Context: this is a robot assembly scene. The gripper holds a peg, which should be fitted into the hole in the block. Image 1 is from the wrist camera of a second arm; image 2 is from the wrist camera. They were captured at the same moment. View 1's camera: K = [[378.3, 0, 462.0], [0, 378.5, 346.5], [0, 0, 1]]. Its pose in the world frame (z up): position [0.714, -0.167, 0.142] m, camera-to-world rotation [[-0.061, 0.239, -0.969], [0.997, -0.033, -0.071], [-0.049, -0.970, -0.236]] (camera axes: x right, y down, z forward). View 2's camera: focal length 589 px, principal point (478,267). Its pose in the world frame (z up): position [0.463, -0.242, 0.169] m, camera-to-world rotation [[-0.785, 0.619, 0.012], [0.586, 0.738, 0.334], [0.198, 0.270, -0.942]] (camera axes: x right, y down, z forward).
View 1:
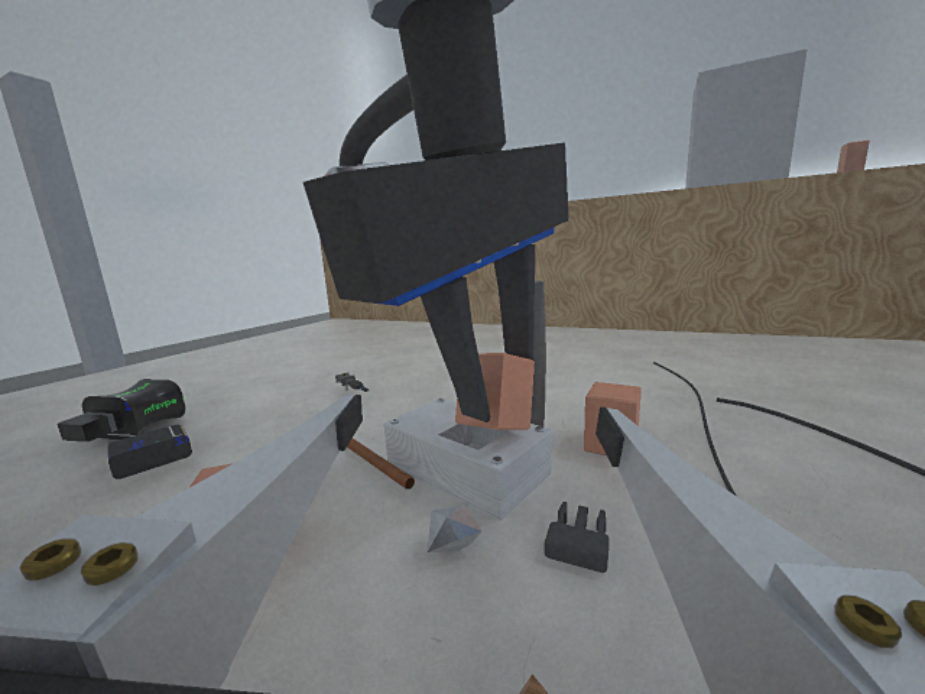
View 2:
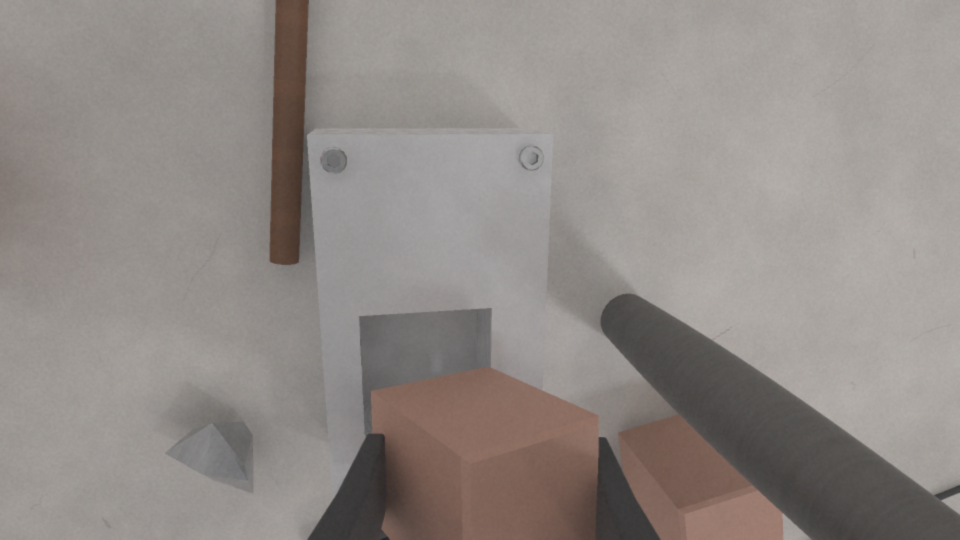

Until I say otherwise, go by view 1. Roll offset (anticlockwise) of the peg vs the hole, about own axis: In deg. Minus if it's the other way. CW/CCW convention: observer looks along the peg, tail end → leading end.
-2
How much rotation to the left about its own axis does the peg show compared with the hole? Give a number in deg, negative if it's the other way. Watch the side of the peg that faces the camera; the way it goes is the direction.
2
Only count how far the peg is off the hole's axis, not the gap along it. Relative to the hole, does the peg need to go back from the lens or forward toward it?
Back from the lens, 9.1 mm.
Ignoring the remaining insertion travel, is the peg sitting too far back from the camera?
No.
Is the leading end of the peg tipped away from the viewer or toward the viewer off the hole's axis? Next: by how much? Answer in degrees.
toward, 22°
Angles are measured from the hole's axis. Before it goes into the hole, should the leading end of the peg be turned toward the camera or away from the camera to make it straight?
away
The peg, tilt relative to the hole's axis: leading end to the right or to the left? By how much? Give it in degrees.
left, 7°
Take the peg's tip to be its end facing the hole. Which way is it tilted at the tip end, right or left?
left
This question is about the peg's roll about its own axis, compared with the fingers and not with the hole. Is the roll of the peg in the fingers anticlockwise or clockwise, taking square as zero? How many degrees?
anticlockwise, 2°
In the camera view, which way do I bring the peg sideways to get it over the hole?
To the left
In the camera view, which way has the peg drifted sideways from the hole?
To the right
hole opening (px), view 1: (474,432)
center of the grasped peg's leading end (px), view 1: (492,426)
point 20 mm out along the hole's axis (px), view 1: (473,402)
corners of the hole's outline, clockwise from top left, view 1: (437,434), (470,416), (510,429), (478,450)
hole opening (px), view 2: (427,372)
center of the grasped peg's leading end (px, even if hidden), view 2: (432,439)
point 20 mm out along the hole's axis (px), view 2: (438,411)
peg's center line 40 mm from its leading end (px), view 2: (529,510)
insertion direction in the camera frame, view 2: [-0.20, -0.27, 0.94]
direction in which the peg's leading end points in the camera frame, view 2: [-0.54, -0.10, 0.84]
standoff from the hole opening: 7.7 mm
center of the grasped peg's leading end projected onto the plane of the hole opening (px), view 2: (428,423)
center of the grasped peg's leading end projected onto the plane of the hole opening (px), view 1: (492,438)
